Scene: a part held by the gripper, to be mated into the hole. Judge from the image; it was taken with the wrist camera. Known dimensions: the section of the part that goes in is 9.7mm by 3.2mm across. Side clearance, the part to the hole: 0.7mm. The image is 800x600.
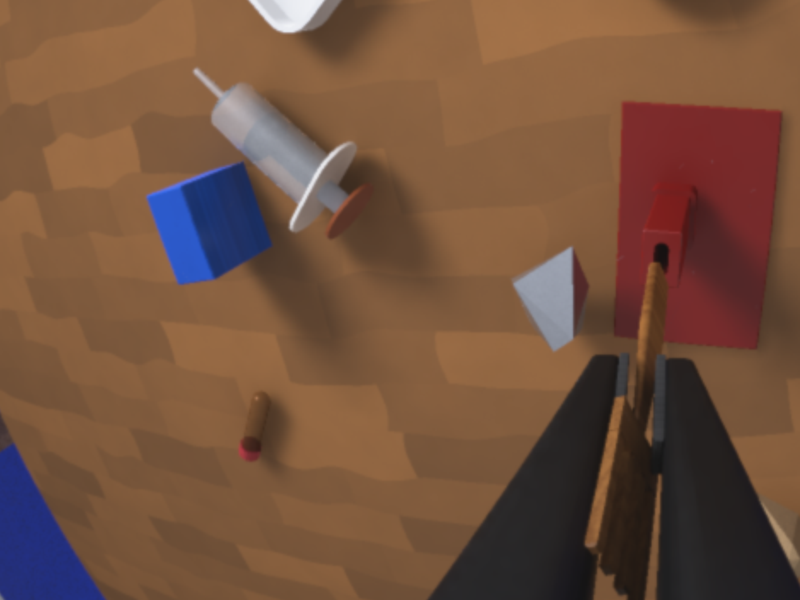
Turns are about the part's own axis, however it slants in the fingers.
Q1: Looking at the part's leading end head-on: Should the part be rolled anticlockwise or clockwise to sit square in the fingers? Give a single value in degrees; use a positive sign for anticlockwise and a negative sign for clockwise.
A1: 25

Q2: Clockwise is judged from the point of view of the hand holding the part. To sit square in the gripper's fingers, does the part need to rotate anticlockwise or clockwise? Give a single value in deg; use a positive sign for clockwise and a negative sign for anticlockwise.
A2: 25

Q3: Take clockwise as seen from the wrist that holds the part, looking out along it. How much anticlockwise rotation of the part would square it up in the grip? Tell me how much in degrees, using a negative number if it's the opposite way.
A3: -25
